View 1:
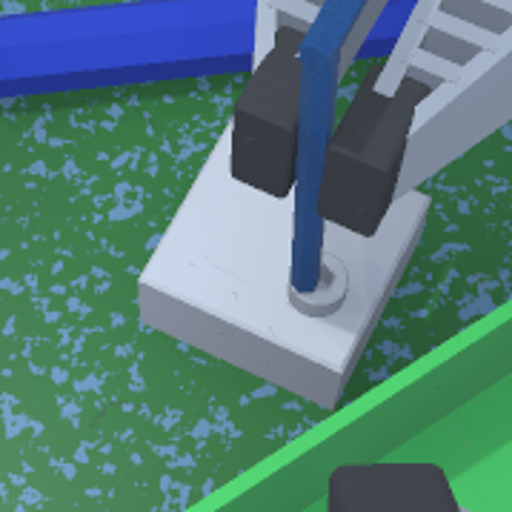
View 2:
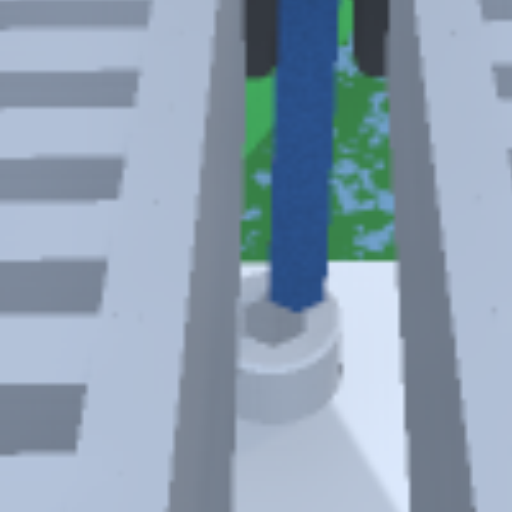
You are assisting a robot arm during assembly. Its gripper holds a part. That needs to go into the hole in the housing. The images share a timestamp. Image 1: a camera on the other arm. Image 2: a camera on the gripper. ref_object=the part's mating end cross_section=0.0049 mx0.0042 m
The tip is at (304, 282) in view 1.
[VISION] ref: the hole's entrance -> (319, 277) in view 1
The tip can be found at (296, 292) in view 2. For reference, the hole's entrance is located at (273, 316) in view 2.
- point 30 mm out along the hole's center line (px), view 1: (336, 185)
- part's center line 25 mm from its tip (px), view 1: (310, 207)
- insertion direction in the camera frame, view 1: [0.01, 0.36, 0.93]
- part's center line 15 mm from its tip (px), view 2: (303, 131)
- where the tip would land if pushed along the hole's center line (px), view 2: (296, 294)
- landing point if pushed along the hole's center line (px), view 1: (304, 283)

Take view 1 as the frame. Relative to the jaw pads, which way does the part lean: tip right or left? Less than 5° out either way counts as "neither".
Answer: neither

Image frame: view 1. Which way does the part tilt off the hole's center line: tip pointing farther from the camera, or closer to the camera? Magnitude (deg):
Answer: 0.0°

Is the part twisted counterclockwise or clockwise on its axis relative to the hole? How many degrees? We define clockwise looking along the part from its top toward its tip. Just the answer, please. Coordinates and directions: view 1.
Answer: 0.0°

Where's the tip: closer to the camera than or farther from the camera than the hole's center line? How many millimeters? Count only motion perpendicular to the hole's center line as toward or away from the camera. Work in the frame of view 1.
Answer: 1.6 mm closer

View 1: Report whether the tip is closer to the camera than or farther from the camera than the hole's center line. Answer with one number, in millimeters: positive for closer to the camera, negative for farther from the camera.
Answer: 1.6
